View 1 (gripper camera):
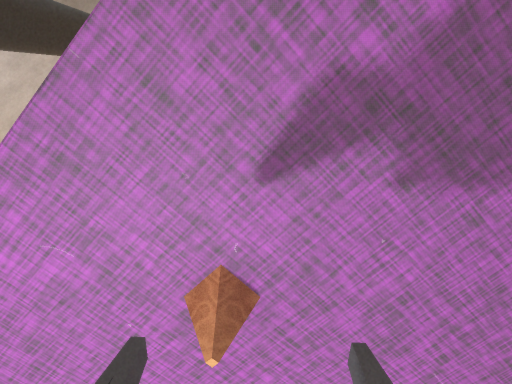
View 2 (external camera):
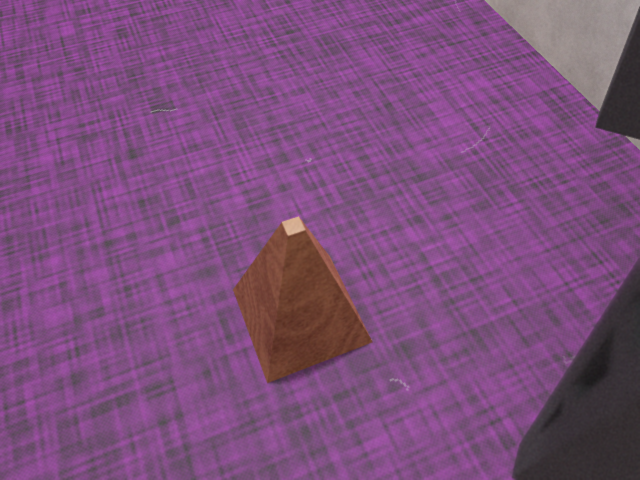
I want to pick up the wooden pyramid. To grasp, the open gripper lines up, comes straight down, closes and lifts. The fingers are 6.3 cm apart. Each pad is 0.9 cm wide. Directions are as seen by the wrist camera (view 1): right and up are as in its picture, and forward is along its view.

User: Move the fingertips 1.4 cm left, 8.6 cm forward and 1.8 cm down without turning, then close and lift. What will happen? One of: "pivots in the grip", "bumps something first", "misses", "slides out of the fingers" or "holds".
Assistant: slides out of the fingers
